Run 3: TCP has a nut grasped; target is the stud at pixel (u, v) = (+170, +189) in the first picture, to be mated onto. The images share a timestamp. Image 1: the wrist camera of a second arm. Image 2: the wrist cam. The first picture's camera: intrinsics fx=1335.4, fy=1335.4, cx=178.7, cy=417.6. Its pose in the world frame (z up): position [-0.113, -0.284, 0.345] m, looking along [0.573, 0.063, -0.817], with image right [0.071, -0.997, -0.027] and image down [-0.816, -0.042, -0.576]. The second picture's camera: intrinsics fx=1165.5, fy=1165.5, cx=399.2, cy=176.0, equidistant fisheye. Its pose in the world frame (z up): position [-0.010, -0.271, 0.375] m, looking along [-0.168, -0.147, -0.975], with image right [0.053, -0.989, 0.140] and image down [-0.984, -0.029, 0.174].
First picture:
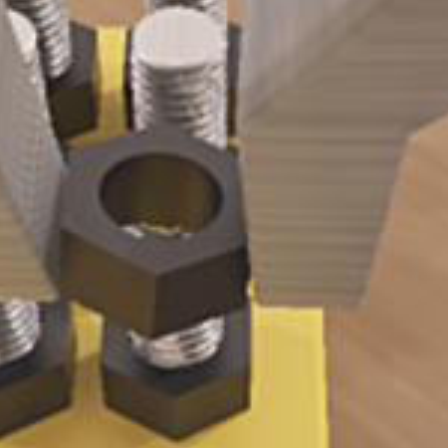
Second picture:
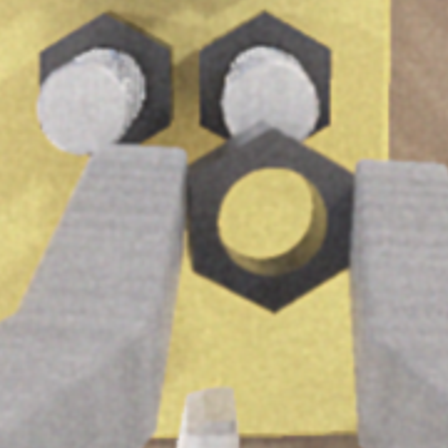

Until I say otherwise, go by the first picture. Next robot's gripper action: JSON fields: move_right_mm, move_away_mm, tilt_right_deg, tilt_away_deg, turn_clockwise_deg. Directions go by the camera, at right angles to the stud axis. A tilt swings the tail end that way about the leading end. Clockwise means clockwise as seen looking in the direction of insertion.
{"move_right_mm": 1.8, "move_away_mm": 10.3, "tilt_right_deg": -6, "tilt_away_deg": -2, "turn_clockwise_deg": 0}
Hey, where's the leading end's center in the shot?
(155, 265)
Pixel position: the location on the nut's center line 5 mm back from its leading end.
(158, 224)
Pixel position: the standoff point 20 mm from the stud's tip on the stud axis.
(162, 13)
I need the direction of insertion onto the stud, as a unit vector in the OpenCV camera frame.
[0.03, 0.58, 0.82]
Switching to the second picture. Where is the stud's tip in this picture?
(270, 107)
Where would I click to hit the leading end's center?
(262, 208)
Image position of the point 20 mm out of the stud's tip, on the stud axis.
(277, 134)
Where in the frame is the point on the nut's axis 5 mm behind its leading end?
(268, 216)
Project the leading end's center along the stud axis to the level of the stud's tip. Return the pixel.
(262, 206)
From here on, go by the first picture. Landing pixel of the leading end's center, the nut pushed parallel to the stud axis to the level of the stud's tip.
(155, 273)
